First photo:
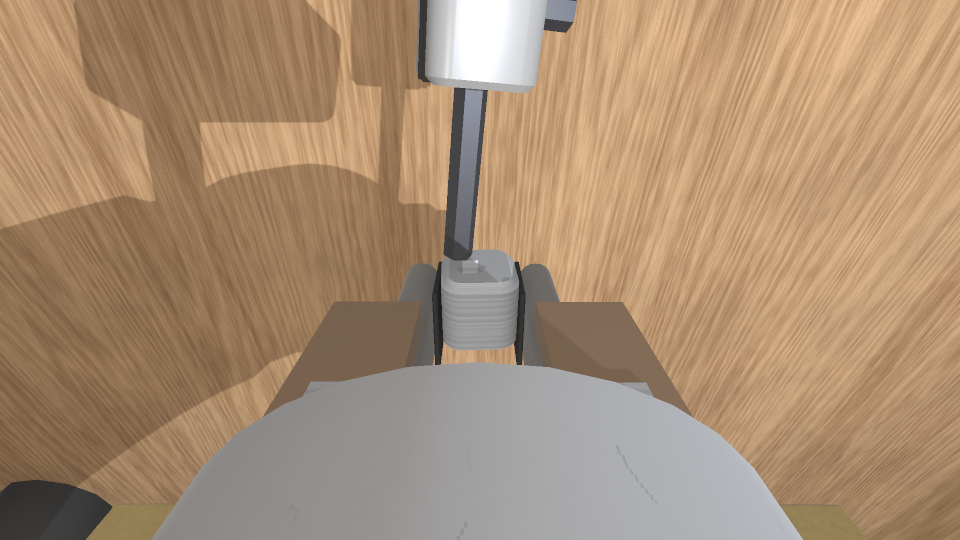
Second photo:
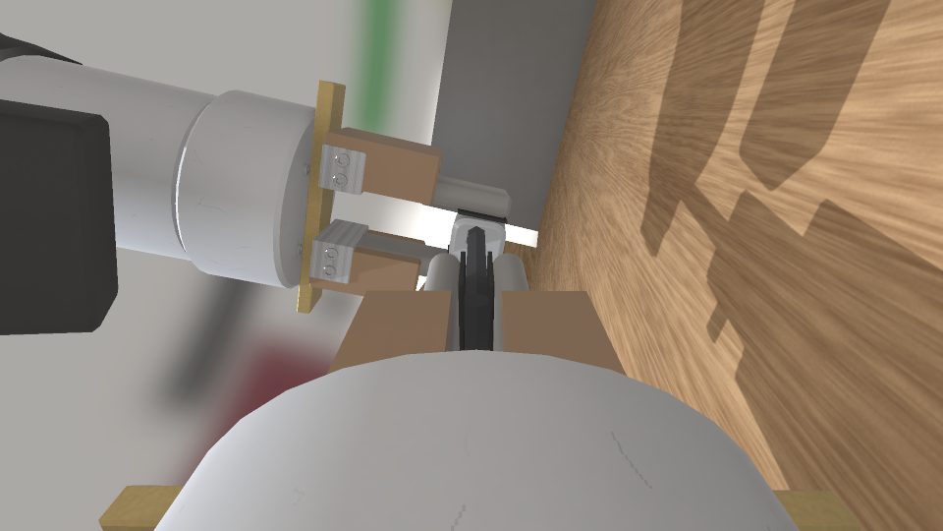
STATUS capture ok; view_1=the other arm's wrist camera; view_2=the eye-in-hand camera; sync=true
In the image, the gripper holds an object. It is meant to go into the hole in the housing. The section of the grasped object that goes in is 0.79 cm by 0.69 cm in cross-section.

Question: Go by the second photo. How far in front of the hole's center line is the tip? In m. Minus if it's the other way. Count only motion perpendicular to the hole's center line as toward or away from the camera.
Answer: 0.003

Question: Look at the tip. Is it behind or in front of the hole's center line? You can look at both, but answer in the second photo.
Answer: In front

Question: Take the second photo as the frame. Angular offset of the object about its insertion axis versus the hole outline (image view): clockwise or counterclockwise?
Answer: counterclockwise

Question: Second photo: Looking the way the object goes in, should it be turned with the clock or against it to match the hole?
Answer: With it

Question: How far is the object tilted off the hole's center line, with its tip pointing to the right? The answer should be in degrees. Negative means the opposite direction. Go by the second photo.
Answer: -2

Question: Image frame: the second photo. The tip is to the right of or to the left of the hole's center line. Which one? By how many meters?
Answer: 0.000 m

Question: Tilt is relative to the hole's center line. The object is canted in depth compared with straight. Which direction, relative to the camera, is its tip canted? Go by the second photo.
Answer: Toward the camera

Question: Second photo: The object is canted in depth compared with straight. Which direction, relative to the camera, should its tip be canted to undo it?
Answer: Away from the camera
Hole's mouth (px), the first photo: [470, 267]
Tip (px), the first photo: [457, 255]
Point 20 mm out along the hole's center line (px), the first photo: [470, 198]
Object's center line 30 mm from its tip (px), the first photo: [466, 143]
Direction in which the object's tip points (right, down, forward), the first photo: [-0.09, 0.90, 0.43]
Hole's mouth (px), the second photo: [475, 239]
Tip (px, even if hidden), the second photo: [476, 234]
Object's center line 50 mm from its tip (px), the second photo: [476, 294]
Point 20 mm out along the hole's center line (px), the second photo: [473, 255]
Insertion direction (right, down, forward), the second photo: [0.04, -0.33, 0.94]
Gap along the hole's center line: 0.004 m
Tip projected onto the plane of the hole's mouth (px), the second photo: [476, 232]
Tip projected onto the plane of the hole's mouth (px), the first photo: [458, 267]

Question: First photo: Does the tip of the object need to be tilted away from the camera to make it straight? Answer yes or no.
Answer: yes

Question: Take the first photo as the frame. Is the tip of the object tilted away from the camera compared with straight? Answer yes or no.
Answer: no
